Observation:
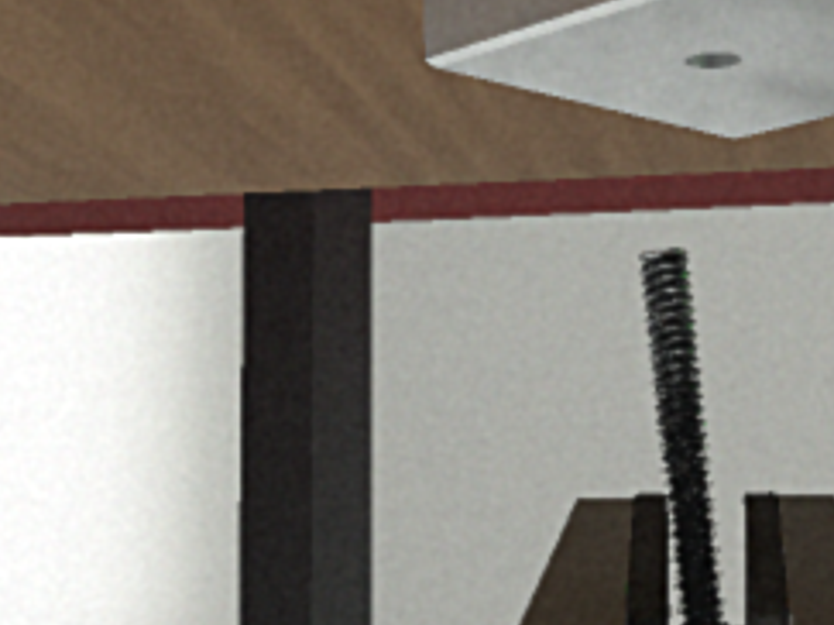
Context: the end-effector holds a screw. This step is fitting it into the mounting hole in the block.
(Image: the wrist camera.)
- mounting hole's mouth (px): [713, 60]
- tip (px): [662, 252]
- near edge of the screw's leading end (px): [662, 248]
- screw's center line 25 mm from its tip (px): [699, 586]
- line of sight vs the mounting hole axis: 74 deg
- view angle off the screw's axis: 80 deg
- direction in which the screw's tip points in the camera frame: [-0.11, -0.98, 0.18]
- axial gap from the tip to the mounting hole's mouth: 15 mm
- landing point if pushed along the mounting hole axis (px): [657, 57]
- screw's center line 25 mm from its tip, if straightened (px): [672, 588]
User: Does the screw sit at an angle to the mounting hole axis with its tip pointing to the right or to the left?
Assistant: left
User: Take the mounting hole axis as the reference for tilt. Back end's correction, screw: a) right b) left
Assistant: b
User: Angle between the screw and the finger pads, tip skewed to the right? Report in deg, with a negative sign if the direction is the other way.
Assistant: -6
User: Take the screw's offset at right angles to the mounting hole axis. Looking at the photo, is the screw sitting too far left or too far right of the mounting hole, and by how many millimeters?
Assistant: Too far left, 4 mm
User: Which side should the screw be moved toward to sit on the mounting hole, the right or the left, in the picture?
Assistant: right
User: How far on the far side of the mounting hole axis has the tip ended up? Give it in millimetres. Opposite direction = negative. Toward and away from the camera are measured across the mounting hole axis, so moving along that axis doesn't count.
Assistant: -1
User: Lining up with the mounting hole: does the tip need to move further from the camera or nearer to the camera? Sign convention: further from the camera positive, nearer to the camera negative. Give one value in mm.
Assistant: 1
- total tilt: 5 deg
